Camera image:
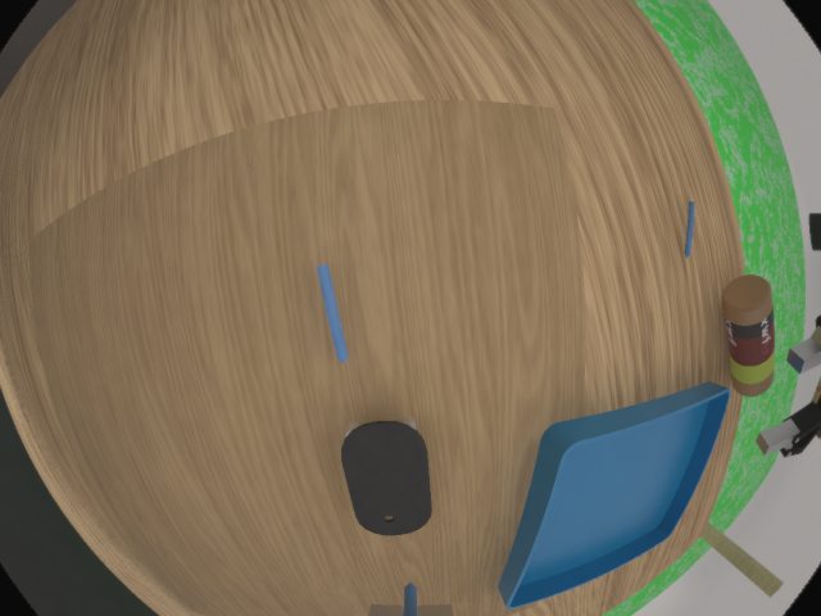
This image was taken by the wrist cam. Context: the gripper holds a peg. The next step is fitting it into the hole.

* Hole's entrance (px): (389, 519)
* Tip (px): (410, 583)
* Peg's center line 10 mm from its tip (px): (410, 605)
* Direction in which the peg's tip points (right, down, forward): [0.00, 0.00, 1.00]
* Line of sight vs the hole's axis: 47 degrees
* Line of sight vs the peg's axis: 52 degrees
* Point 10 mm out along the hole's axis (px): (390, 536)
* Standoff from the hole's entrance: 34.1 mm
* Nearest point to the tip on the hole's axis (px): (393, 585)
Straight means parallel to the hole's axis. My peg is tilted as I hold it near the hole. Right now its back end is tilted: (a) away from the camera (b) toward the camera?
b
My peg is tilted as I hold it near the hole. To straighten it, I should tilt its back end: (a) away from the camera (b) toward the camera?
a
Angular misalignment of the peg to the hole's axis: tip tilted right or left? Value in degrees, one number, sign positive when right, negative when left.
5
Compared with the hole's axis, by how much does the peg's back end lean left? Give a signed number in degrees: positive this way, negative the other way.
5
